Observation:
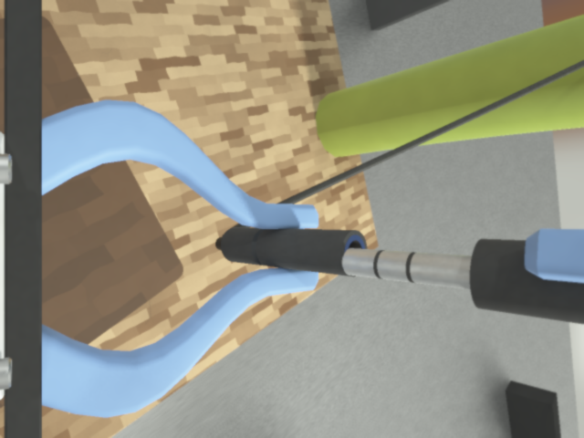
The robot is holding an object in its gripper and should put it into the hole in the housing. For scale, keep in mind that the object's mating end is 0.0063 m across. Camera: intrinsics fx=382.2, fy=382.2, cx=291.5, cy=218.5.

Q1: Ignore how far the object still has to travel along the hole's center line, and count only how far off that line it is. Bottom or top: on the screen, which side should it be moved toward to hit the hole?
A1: top
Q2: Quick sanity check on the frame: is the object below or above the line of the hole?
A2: Below
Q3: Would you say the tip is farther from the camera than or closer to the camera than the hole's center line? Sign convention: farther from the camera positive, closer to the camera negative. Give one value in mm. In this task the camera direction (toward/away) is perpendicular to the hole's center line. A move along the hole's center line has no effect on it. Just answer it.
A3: -5.3
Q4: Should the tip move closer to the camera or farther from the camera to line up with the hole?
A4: Farther
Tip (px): [347, 261]
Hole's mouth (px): [354, 253]
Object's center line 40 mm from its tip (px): [545, 279]
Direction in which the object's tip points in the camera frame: [-0.73, 0.00, 0.68]
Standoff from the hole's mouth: 1.5 mm
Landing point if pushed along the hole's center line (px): [342, 260]
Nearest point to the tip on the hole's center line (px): [359, 253]
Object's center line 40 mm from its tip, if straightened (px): [545, 279]
